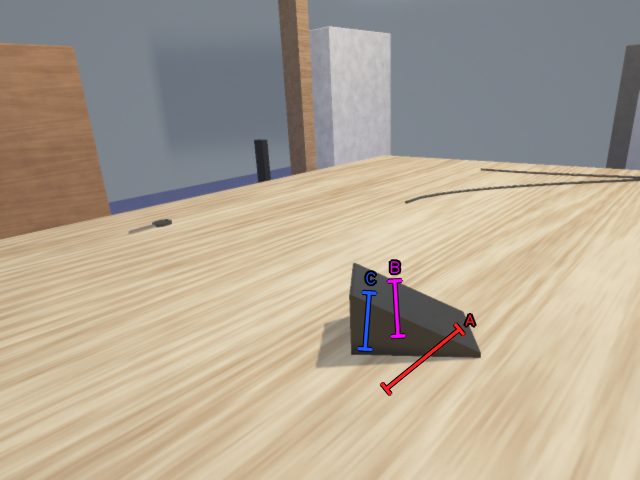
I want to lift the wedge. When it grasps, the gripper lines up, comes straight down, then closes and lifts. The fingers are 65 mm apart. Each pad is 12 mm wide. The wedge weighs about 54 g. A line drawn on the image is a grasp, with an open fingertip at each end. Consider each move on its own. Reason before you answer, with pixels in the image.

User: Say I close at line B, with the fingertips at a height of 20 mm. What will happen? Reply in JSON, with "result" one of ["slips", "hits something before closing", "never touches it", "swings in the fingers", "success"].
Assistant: Open fingertips: [398, 336] and [394, 280]
Way in: clear.
The fingers overlap it by 8 mm from their tips.
Width at the pads: 43 mm
Once gripped, the pads press on it head-on.
Weight: about 54 g
Center of mass: [394, 315], 1 mm horizontally from the middle of where it's gripped
The pads can hold that.
Answer: {"result": "success"}

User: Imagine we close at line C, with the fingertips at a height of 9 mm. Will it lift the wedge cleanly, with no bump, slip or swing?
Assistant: Open fingertips: [365, 349] and [369, 292]
Way in: clear.
The fingers overlap it by 26 mm from their tips.
Width at the pads: 43 mm
Once gripped, the pads press on it head-on.
Weight: about 54 g
Center of mass: [394, 315], 16 mm horizontally from the middle of where it's gripped
The pads can hold that.
Answer: Yes
